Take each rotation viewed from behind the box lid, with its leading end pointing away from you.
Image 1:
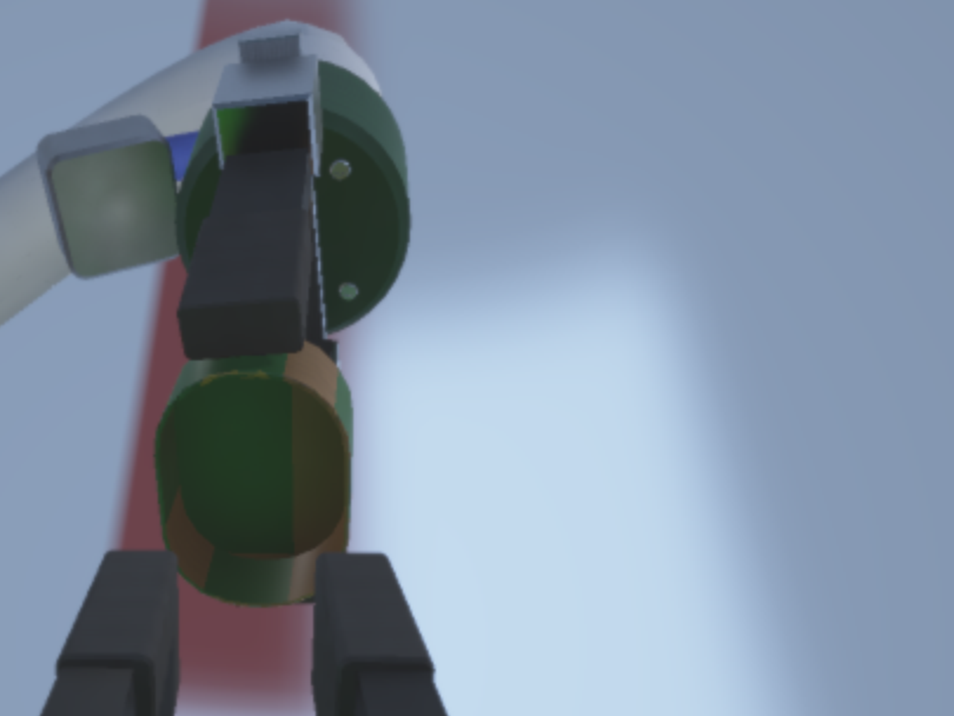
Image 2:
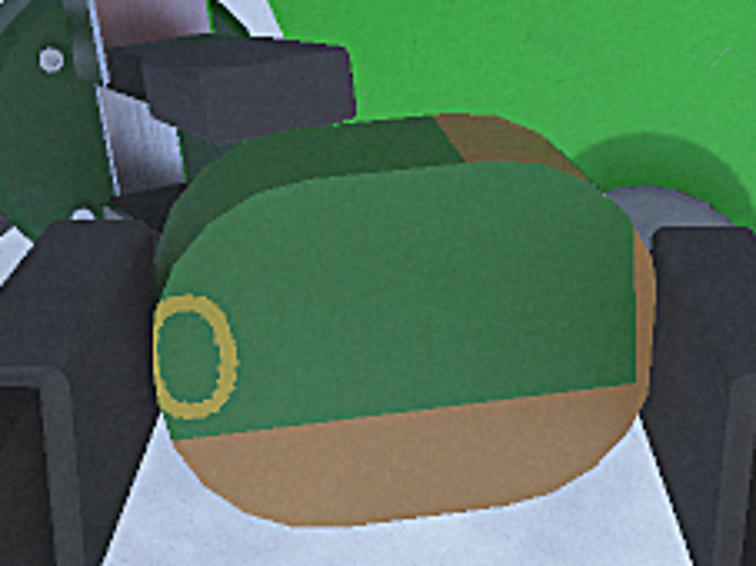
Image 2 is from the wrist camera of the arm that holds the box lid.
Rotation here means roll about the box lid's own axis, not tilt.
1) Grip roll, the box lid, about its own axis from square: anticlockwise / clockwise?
Anticlockwise
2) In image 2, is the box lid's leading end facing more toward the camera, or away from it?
Away
